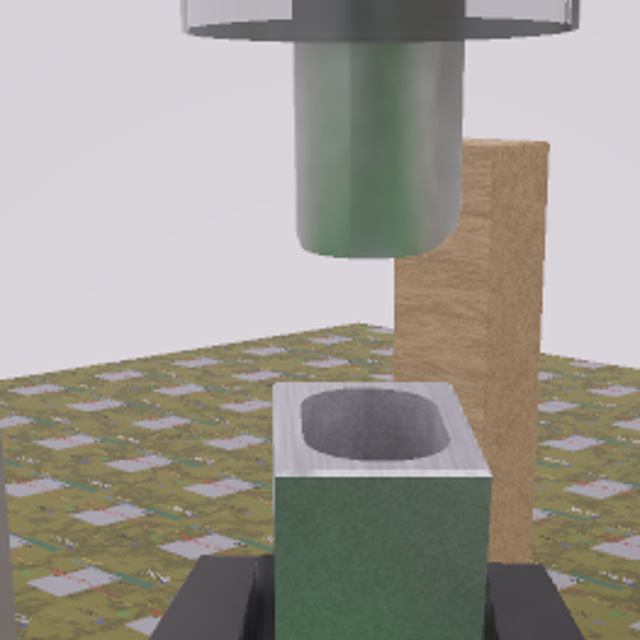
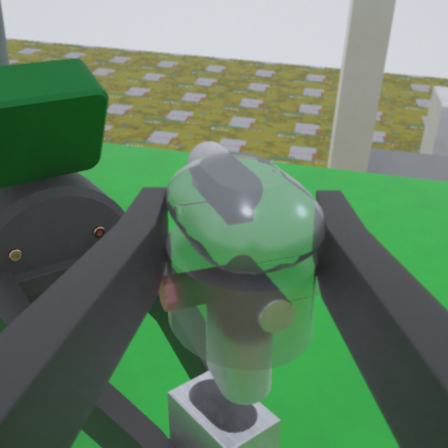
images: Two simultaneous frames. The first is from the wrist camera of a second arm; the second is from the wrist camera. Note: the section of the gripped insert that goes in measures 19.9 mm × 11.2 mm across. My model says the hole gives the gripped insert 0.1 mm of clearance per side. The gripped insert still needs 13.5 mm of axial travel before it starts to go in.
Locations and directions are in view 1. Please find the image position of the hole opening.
(372, 421)
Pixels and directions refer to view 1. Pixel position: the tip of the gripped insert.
(381, 236)
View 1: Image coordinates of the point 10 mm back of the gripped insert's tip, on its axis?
(381, 106)
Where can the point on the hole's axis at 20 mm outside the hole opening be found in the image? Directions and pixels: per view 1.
(379, 164)
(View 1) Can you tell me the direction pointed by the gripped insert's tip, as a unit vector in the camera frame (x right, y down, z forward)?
[0.00, 0.91, 0.41]
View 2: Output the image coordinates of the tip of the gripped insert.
(237, 376)
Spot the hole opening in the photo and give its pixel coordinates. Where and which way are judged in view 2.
(222, 404)
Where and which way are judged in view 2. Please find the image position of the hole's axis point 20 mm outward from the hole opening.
(222, 336)
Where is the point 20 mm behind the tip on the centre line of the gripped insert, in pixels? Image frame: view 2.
(239, 300)
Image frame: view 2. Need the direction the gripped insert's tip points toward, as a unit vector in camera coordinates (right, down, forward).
[0.00, 0.92, 0.39]
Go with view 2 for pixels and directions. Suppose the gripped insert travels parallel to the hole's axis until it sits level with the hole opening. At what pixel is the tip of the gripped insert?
(237, 422)
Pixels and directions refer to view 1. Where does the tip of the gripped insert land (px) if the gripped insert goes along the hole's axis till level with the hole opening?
(377, 398)
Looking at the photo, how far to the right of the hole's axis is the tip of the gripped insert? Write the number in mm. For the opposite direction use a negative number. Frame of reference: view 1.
0.3
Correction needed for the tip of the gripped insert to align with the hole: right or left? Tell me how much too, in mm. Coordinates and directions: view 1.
0.3 mm left
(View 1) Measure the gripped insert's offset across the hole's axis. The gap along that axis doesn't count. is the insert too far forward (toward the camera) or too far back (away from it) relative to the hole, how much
too far back, 6.8 mm
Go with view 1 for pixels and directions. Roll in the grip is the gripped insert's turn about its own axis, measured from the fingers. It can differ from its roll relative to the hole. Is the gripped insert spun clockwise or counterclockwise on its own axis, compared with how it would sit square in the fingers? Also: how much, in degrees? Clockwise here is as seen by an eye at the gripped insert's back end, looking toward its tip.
23° counterclockwise
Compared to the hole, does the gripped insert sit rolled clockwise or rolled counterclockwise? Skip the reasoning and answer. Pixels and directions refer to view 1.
clockwise
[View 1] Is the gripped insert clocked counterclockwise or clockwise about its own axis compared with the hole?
clockwise
